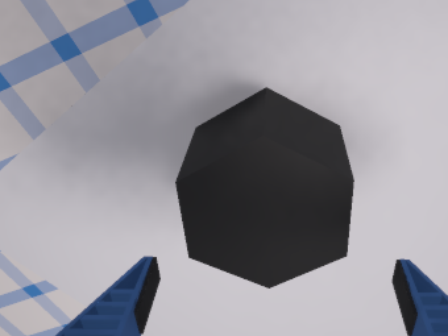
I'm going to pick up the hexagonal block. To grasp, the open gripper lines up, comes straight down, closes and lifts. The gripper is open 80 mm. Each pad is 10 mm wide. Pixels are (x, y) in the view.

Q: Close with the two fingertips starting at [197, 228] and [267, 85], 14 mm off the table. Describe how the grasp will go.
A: It's held firmly, and lifts cleanly.
